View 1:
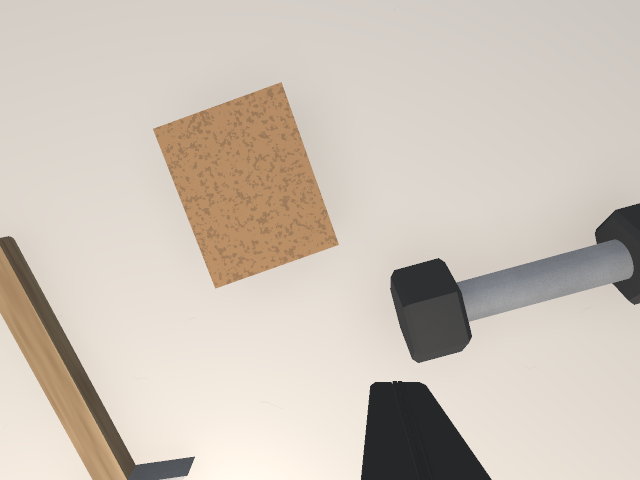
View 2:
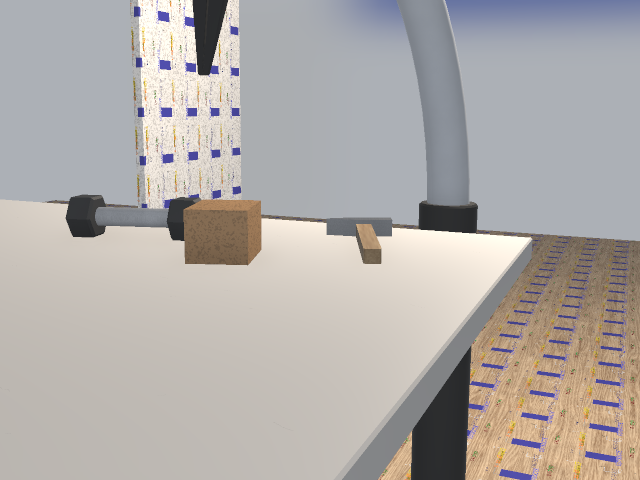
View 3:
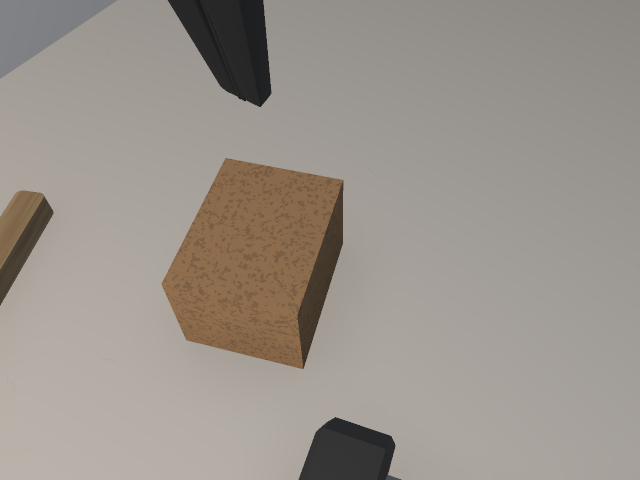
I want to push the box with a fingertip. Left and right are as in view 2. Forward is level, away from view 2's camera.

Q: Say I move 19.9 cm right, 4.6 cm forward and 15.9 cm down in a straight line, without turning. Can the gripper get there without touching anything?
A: Yes
